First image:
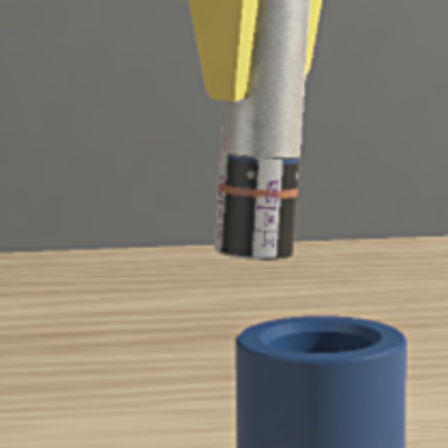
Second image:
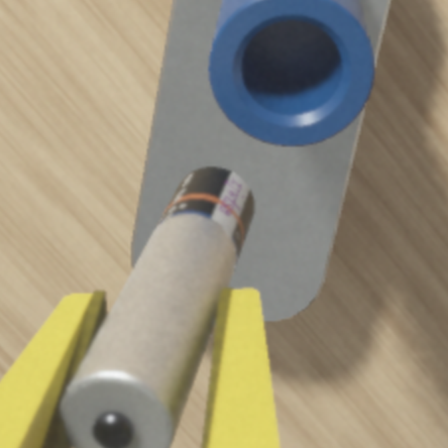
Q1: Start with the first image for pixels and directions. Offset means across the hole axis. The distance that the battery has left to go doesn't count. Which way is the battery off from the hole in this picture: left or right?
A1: left

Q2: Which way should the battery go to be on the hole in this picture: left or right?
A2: right

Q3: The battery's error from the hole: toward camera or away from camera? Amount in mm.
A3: Away from camera, 16 mm.

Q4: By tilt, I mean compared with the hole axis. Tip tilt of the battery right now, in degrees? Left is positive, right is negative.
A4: +4°

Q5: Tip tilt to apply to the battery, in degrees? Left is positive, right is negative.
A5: -4°

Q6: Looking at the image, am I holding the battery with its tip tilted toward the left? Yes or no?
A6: Yes

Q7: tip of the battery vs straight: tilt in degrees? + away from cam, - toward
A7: -6°

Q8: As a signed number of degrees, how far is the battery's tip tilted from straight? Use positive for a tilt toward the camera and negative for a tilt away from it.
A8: +6°
